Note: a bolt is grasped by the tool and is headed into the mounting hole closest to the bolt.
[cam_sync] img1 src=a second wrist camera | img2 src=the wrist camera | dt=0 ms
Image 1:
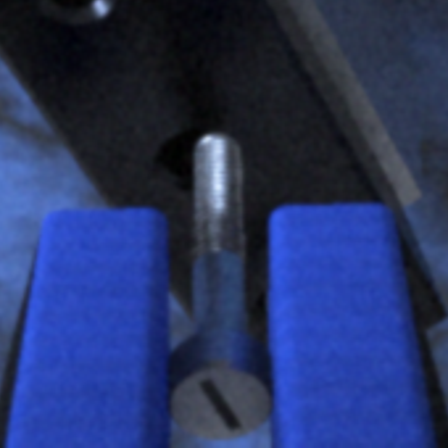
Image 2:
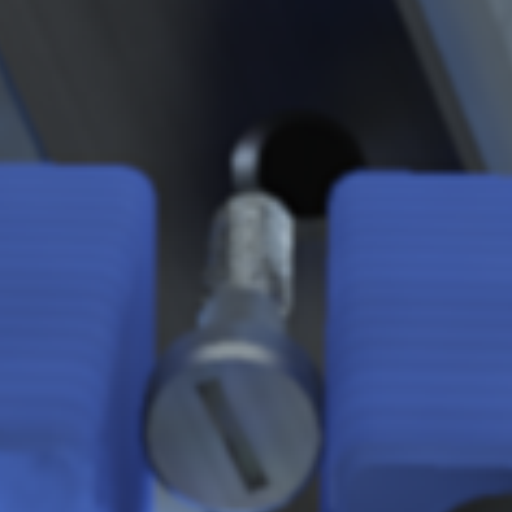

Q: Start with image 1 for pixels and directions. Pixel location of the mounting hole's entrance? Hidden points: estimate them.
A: [191, 160]
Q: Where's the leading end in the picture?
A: [217, 151]
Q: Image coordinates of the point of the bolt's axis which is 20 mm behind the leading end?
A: [220, 357]
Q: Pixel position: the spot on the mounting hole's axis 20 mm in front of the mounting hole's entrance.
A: [237, 359]
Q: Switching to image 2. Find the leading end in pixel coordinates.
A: [251, 231]
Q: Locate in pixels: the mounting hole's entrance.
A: [300, 176]
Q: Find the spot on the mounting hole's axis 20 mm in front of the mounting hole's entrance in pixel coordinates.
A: [208, 322]
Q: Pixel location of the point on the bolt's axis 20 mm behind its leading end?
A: [236, 398]
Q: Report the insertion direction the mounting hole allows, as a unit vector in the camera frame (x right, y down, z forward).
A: [0.23, -0.39, 0.89]
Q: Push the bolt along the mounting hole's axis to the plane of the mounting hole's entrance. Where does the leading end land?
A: [259, 218]
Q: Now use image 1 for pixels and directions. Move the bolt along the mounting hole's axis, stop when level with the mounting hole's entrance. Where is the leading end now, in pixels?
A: [213, 135]
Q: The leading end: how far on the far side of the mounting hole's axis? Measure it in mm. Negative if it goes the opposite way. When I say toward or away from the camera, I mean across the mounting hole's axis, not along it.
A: -2.0
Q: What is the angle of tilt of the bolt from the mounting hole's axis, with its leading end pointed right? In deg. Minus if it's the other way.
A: +10
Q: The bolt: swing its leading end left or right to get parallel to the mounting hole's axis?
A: Left
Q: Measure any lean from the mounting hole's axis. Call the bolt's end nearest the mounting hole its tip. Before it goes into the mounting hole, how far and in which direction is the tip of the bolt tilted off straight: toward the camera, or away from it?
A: 2° away from the camera
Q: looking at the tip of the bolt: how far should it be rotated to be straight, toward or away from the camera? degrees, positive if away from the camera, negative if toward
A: -2°
